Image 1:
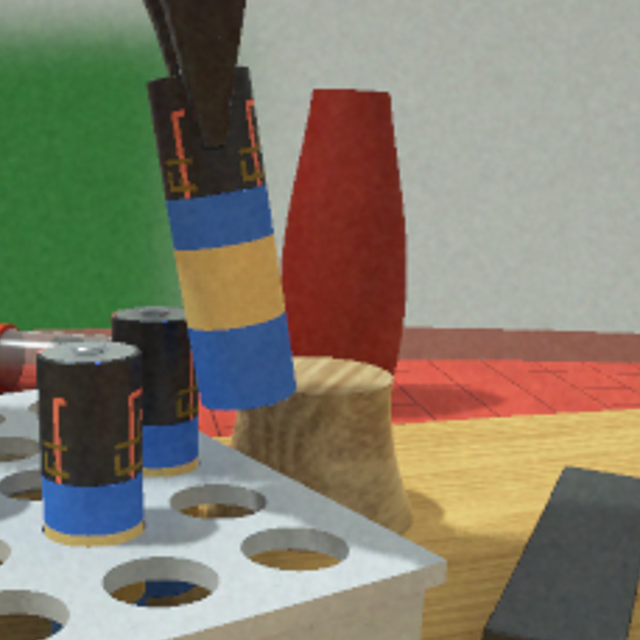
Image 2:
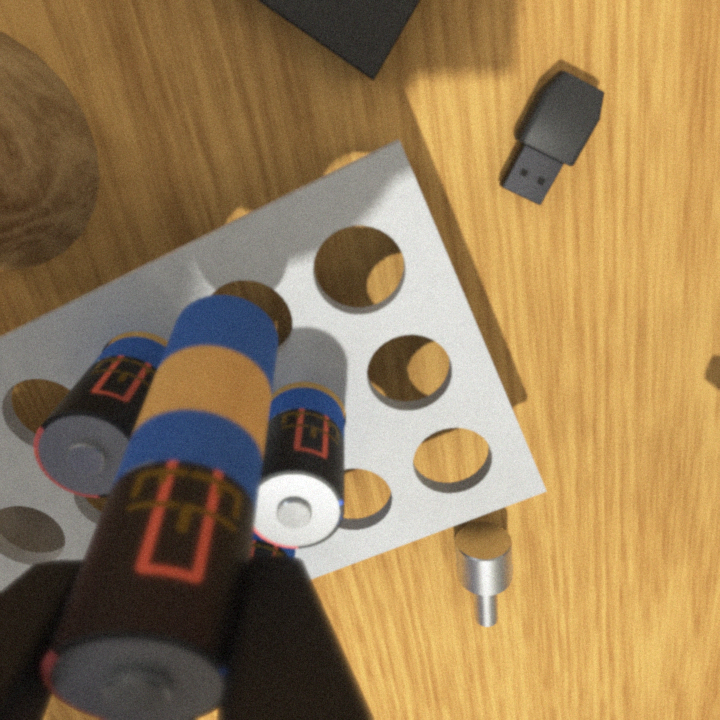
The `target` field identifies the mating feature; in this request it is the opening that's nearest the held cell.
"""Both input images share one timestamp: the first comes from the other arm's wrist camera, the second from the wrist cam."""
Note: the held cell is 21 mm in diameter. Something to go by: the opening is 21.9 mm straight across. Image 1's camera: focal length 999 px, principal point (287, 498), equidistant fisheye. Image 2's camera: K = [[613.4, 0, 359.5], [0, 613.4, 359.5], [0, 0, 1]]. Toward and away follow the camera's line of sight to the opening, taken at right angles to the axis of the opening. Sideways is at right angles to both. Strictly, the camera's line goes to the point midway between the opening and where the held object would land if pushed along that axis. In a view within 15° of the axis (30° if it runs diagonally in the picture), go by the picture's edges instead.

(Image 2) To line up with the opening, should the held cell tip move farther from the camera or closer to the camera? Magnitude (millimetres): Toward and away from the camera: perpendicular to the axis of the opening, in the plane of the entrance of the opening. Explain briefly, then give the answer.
Image 2: tip at (226, 338), opening at (247, 322)
Image 1: tip at (248, 396), opening at (218, 501)
Let g be the gap along the axis, d the offset away from image 2's camera, and s the offset to the right in image 2
s ≈ -3.0 mm
In image 2 it looks 4.4 mm out along the axis: 0.41 g + 0.91 d + 0.02 s = 4.4
In image 1 it looks 22.9 mm out along the axis: 0.93 g + 0.12 d - 0.34 s = 22.9
Solving: g = 24.3 mm, d = -6.1 mm
Final answer: 6.1 mm farther
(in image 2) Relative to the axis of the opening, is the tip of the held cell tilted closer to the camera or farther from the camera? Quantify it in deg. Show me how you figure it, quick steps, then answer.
Tip at (226, 338)
50 mm back along its center line: (175, 539)
If it were straight, that would be at (161, 491)
The difference has a component of 44.8 px farther from the camera
At about 5.78 px/mm, that's 44.8 / 5.78 = 7.8 mm
Its rear end leans asin(7.8 / 50) = 9° that way, so its tip points closer to the camera
Final answer: 9° closer
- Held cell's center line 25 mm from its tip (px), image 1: (230, 284)
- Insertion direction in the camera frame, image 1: [-0.03, 0.93, 0.36]
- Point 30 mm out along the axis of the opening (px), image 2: (226, 379)
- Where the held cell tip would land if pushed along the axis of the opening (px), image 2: (244, 297)
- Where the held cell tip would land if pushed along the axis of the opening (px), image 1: (246, 499)
